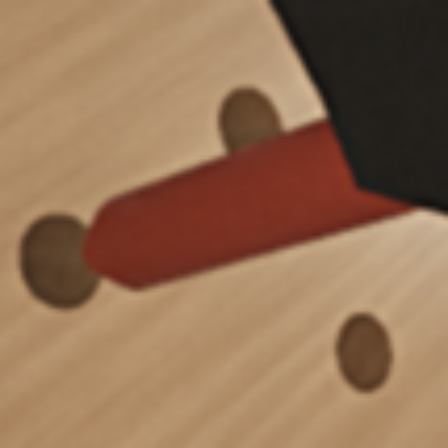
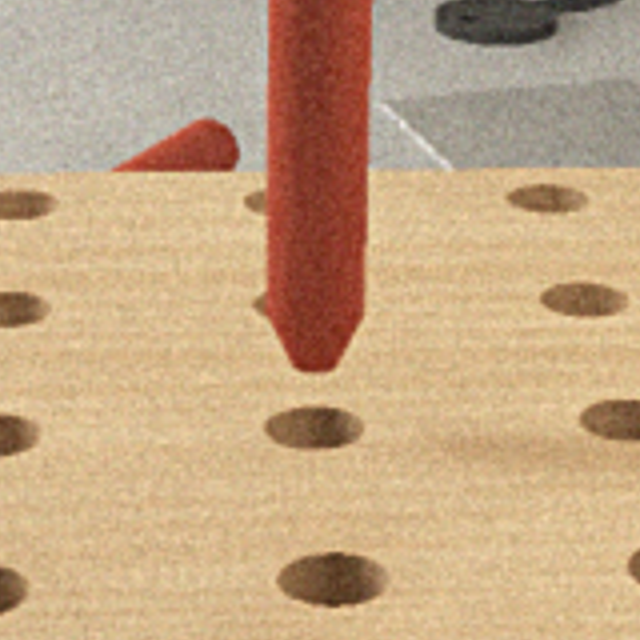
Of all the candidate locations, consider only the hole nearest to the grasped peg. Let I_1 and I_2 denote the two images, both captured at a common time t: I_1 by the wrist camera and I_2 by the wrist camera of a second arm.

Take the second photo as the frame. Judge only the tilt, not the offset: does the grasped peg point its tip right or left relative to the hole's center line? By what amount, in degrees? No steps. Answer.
left, 1°

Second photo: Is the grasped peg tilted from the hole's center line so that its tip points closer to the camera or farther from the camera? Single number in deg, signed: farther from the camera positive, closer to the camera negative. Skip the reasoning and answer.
4

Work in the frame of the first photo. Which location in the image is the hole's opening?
(62, 261)

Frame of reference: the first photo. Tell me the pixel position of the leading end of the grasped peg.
(101, 252)

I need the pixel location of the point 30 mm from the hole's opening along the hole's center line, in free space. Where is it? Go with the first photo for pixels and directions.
(227, 226)

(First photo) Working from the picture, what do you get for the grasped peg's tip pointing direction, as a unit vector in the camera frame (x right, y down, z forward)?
[-0.71, 0.16, 0.68]

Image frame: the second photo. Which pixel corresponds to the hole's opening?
(315, 428)

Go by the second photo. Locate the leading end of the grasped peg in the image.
(314, 363)

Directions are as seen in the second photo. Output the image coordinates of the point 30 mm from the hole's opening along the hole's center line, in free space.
(315, 171)

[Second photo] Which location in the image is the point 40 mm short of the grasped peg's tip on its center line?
(320, 19)

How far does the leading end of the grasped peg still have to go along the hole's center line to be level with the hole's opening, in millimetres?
8 mm

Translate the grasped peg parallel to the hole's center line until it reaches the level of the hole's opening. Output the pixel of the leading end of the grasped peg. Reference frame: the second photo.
(314, 428)

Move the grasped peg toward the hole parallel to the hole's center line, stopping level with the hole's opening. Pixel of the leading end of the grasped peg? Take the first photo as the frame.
(62, 260)
